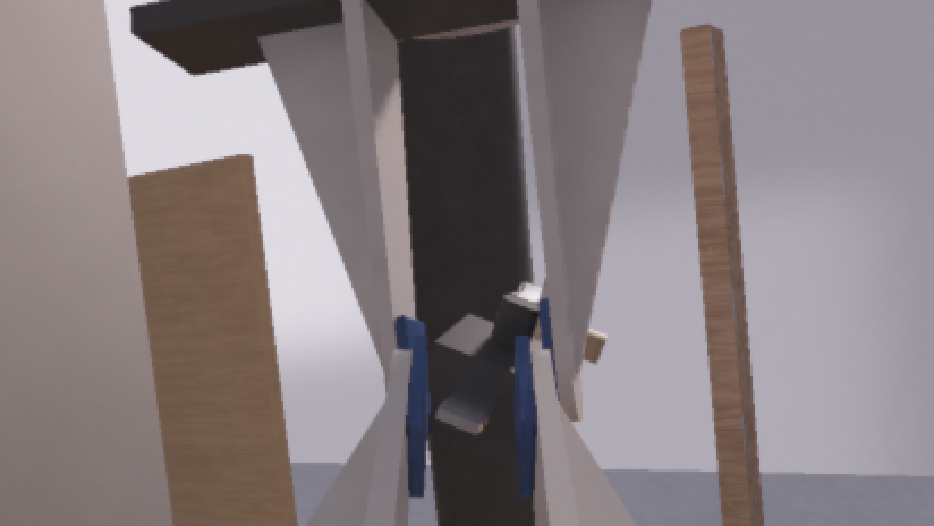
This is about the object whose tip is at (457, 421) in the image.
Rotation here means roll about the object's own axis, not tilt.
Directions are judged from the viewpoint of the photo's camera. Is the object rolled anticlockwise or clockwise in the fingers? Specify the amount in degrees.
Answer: 27° clockwise
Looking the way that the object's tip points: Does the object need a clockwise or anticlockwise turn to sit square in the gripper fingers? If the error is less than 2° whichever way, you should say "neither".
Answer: clockwise
